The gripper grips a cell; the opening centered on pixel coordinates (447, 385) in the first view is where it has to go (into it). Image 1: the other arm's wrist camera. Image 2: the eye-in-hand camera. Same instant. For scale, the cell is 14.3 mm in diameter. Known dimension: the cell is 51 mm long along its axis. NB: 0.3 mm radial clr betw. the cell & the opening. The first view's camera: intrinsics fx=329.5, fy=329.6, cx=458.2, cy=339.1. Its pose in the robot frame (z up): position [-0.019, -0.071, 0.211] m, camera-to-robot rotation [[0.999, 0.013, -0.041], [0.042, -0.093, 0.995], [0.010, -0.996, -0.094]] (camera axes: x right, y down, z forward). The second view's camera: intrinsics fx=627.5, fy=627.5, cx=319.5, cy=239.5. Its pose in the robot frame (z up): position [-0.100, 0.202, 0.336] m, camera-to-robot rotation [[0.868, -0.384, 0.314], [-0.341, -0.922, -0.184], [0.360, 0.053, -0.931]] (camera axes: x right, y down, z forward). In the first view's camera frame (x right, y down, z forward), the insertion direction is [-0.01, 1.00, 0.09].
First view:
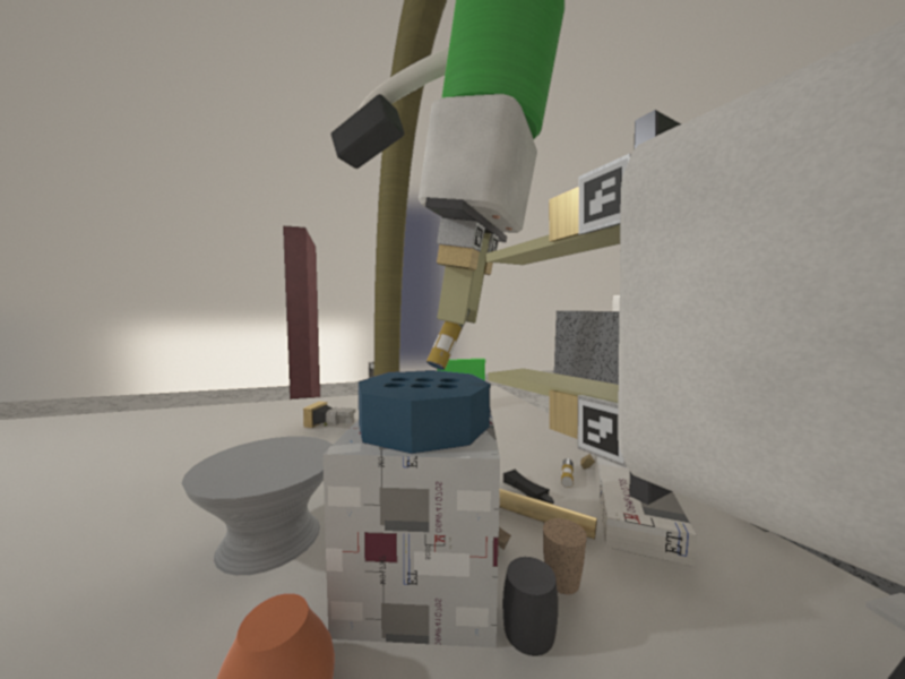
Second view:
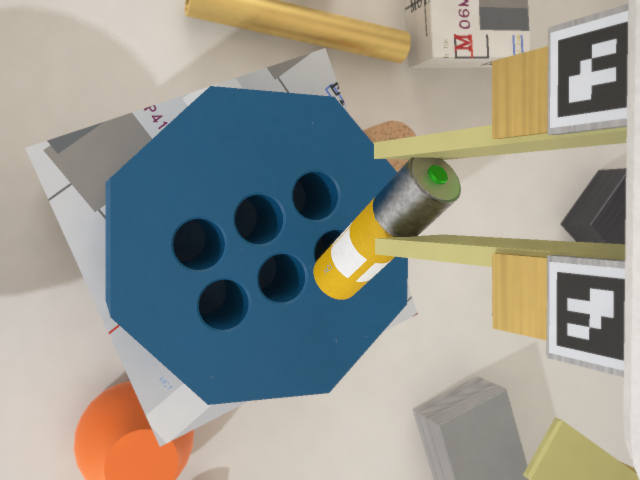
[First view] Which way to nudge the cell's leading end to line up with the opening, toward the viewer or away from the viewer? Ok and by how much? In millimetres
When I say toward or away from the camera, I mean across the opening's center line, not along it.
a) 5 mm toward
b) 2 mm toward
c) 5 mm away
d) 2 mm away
d
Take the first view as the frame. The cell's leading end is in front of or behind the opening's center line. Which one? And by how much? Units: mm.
In front, 2 mm
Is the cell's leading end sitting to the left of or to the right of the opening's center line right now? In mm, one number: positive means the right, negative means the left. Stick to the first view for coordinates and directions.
-9
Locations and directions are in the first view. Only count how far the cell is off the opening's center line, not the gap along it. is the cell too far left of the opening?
yes
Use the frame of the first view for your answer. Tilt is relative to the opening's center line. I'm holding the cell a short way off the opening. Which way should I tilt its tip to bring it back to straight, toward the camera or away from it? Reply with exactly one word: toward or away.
away
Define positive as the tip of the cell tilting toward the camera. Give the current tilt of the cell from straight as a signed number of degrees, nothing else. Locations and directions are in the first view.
27
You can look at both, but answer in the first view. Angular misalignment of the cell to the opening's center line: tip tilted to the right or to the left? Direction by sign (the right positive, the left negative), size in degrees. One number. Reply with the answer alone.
-23
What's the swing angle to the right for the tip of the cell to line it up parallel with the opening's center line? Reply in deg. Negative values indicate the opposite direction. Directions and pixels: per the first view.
23
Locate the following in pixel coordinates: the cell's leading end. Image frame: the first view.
(435, 365)
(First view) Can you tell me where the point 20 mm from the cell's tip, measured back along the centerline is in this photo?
(446, 341)
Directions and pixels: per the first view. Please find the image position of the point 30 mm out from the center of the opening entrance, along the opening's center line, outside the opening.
(447, 344)
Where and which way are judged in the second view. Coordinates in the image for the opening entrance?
(337, 253)
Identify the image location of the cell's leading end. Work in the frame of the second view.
(335, 277)
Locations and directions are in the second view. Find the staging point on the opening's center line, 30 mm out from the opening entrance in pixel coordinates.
(380, 261)
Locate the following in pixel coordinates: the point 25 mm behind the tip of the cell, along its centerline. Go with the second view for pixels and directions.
(379, 232)
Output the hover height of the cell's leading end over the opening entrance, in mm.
15 mm
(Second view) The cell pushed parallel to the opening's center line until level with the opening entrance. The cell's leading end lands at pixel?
(316, 272)
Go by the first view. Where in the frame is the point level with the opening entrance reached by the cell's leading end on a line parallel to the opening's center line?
(435, 386)
